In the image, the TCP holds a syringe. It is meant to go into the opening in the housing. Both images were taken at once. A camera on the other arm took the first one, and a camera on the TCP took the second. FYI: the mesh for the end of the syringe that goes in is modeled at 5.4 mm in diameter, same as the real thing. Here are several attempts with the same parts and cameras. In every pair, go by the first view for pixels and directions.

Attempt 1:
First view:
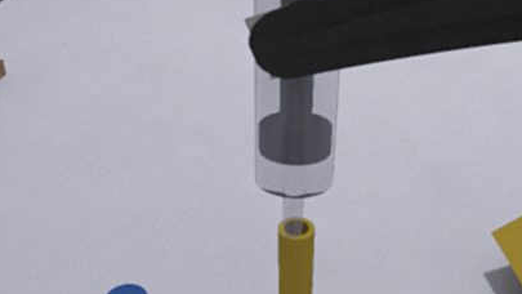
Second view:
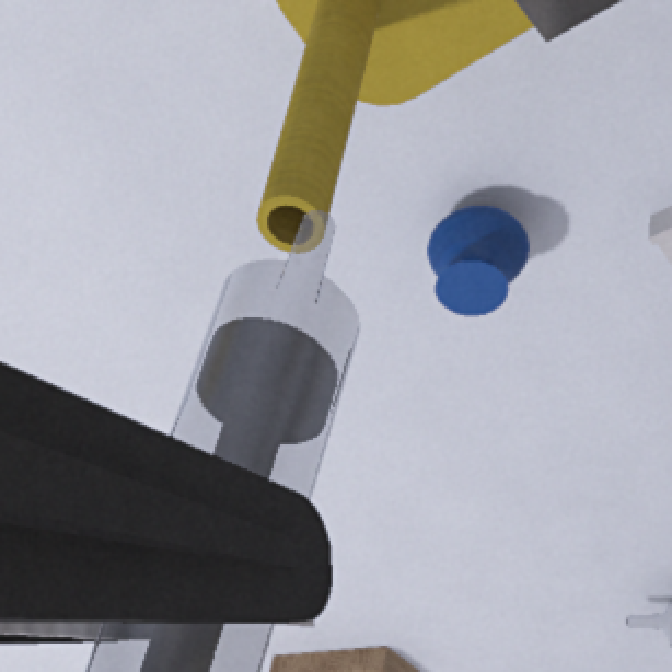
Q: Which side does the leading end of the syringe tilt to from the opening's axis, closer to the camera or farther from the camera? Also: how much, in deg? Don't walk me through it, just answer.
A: 4° closer
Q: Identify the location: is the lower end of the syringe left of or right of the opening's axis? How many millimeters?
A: 1 mm left

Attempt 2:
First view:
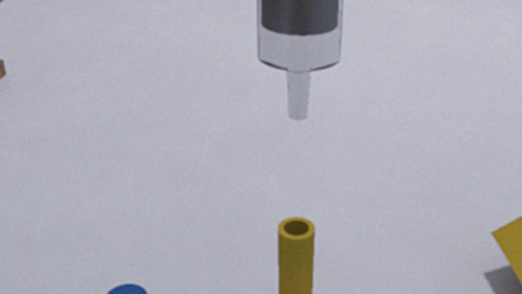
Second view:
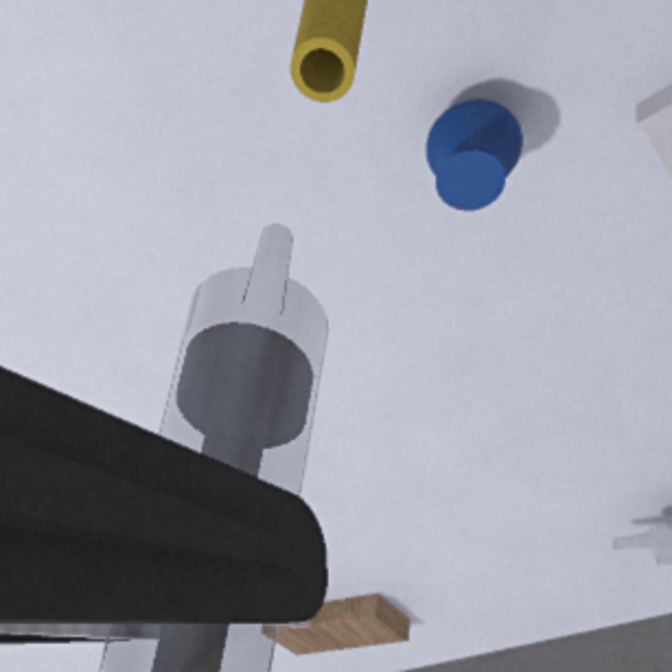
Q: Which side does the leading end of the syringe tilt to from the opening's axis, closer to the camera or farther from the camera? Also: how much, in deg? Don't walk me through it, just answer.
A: 1° farther
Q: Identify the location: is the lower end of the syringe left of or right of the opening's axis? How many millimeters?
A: 0 mm

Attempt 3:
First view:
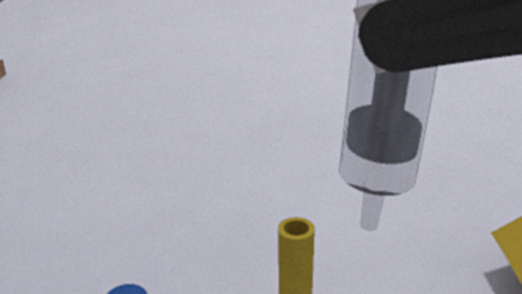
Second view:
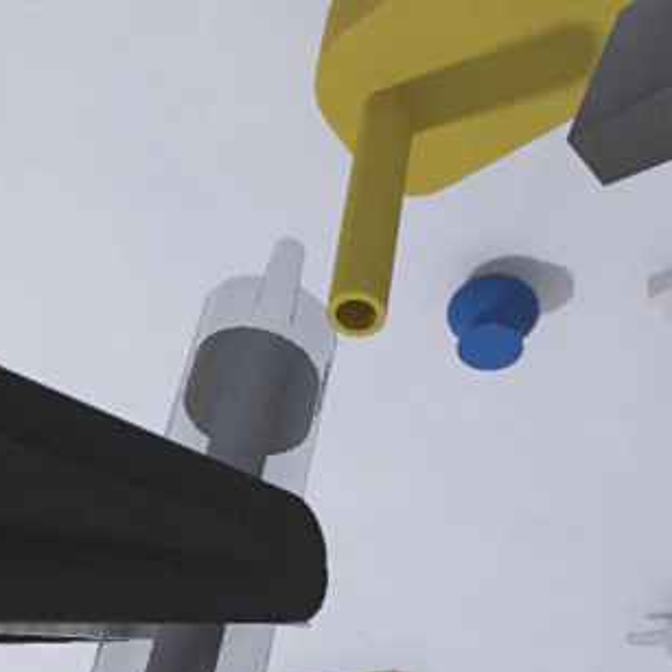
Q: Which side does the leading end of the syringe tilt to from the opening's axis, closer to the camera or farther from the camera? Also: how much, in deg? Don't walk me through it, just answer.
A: 0°
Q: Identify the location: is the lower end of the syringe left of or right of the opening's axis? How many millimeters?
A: 18 mm right
